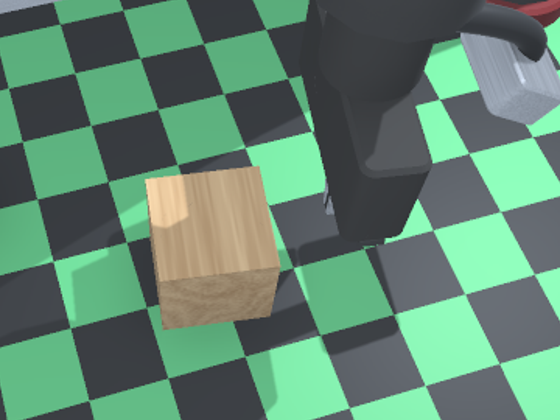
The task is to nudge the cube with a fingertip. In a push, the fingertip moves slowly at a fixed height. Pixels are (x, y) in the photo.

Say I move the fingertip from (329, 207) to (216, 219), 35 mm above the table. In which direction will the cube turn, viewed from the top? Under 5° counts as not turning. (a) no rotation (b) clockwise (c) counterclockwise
c
